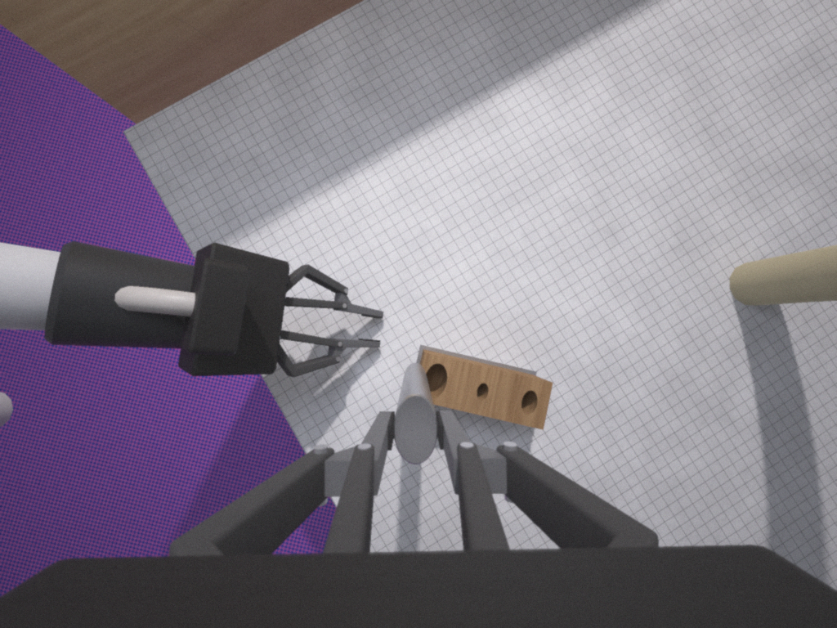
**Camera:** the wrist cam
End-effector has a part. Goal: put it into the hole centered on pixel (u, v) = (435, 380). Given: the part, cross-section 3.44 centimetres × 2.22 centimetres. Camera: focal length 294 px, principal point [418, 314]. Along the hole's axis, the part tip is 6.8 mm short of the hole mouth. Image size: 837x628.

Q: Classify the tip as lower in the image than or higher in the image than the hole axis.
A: higher

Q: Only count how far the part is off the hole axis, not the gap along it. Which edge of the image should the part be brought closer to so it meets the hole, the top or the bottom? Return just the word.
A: bottom

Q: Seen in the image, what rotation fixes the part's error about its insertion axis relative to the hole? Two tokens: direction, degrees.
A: clockwise 13.6

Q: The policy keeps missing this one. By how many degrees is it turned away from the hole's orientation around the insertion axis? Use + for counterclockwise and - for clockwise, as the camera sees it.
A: 13.6°

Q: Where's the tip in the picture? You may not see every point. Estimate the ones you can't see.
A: [415, 380]

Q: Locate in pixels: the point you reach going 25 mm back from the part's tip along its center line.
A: [415, 385]

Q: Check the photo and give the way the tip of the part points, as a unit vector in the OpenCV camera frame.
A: [-0.01, 0.05, 1.00]

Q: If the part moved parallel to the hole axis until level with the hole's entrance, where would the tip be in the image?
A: [415, 379]

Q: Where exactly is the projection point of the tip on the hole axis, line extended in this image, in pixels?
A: [436, 381]
